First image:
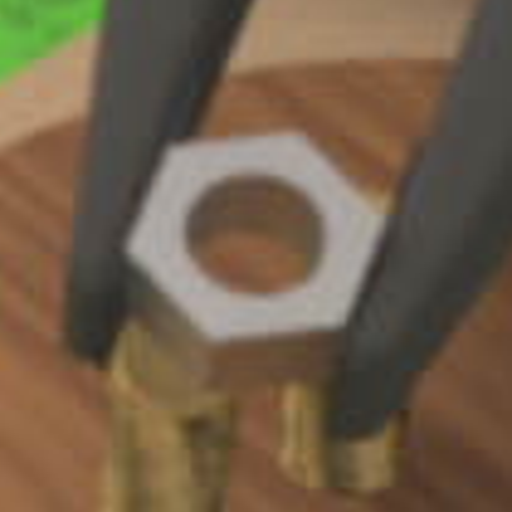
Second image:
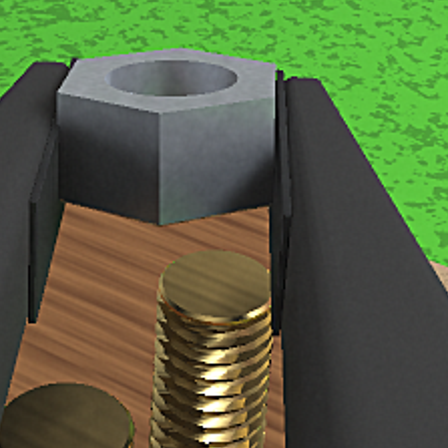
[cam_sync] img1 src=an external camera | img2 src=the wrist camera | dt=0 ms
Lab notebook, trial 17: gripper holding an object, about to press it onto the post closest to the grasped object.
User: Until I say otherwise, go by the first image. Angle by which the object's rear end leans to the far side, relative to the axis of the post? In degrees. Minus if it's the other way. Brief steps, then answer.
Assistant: Bottom at [246, 293]
10 mm back along its center line: [255, 235]
If it were straight, that would be at [255, 216]
The difference has a component of 16.9 px to the near side
At about 8.63 px/mm, that's 16.9 / 8.63 = 2.0 mm
Its rear end leans asin(2.0 / 10) = 12° that way, so its bottom points to the far side
Answer: -12

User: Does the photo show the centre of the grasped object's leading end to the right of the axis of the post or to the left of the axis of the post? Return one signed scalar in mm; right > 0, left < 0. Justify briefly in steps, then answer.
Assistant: Bottom at [246, 293], post at [180, 361]
Gap along the axis ≈ 11.1 mm
Pushed straight on, it lands at [236, 374]
Its miss has a component of 57.5 px right
Scale that way ≈ 11.25 px/mm
Offset = 57.5 / 11.25 = 5.1 mm
Answer: 5.1
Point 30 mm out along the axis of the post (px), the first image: [203, 132]
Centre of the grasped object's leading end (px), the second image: [170, 182]
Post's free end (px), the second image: [218, 282]
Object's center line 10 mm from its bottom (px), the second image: [171, 79]
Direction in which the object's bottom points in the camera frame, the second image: [-0.02, 0.99, 0.17]
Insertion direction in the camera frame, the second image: [-0.08, 0.93, 0.35]
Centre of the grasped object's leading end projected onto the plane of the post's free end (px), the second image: [165, 281]
